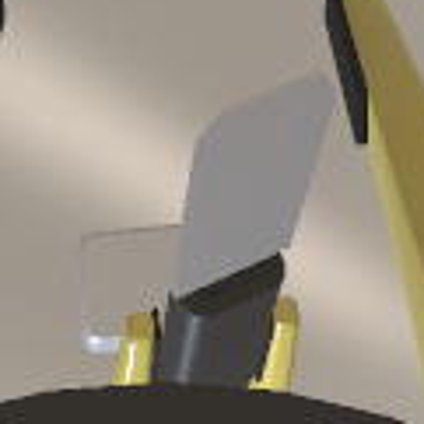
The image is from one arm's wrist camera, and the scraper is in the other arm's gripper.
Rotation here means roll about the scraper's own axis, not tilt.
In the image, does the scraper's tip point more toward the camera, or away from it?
toward

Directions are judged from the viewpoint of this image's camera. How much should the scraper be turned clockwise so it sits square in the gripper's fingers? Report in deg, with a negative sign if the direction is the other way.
18

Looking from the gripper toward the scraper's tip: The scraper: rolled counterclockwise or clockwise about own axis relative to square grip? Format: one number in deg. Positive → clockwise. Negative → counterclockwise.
18

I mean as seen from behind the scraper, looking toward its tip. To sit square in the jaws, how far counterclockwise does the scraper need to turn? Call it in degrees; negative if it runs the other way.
18
